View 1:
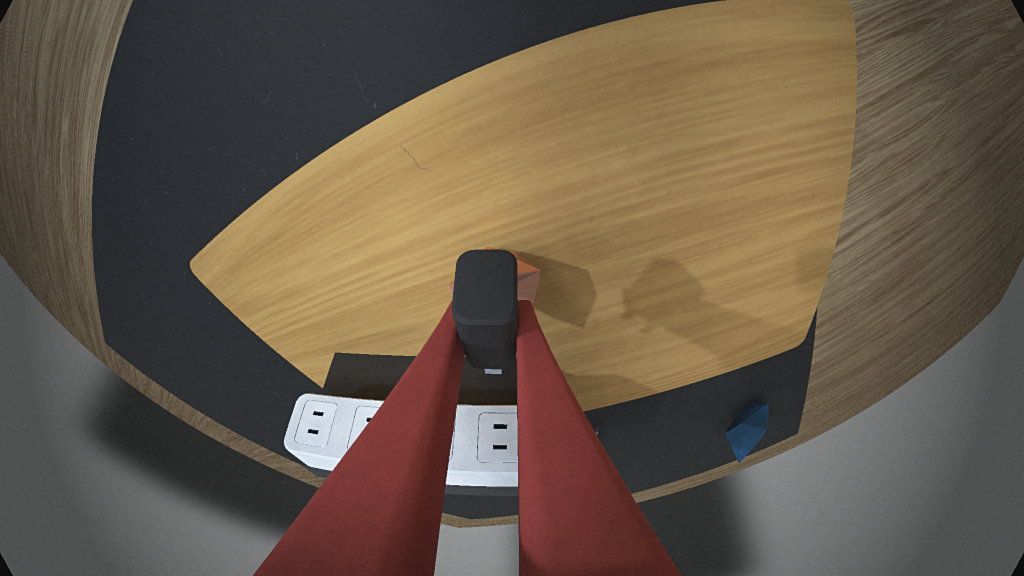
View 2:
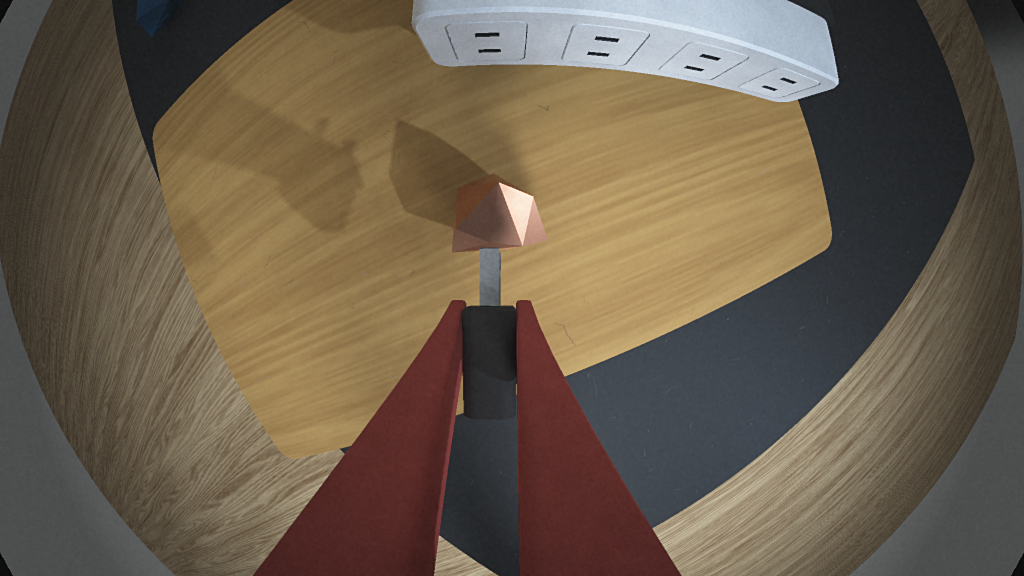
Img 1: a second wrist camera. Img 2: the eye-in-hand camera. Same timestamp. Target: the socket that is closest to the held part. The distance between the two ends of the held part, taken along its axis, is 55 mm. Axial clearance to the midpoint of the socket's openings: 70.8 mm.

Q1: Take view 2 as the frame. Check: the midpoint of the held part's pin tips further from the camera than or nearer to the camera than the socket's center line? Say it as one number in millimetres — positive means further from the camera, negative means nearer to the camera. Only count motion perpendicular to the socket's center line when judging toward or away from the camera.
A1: 5.4
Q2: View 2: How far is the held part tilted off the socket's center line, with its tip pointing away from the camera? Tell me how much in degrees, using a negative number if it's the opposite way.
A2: 14
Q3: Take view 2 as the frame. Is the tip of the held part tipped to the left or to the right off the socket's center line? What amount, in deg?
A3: right, 1°
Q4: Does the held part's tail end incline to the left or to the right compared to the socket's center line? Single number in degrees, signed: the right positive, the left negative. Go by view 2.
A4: -1
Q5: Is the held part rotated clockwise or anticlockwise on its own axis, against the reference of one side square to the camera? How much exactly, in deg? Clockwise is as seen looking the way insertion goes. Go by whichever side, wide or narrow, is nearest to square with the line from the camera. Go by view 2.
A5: anticlockwise, 3°
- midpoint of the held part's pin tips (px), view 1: (493,357)
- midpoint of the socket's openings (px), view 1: (500,436)
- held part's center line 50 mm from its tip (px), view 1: (486,292)
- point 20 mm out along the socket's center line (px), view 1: (498,422)
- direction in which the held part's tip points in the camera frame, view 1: [0.00, 0.53, 0.85]
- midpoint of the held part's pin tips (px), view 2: (490,250)
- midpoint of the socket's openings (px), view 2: (488,43)
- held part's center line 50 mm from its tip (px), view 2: (490,397)
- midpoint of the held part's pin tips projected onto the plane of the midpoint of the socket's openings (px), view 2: (490,49)
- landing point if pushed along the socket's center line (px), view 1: (499,428)
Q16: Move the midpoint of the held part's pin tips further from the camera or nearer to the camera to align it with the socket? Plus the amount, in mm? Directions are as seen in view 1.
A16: nearer, 5.4 mm
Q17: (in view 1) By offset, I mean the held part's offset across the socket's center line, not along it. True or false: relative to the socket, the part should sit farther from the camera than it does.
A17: False
